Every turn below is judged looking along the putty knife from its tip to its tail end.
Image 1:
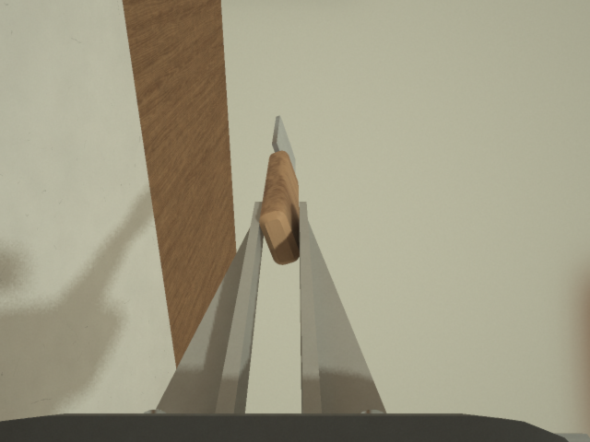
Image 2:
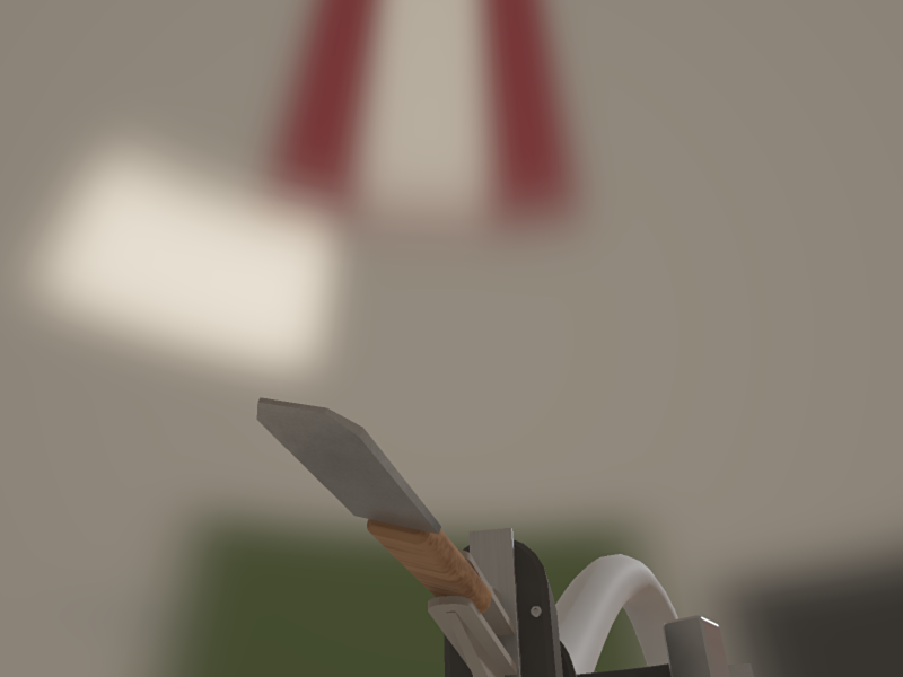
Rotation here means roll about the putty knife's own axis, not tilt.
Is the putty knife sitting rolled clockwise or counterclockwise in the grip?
clockwise

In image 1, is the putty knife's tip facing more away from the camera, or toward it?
away
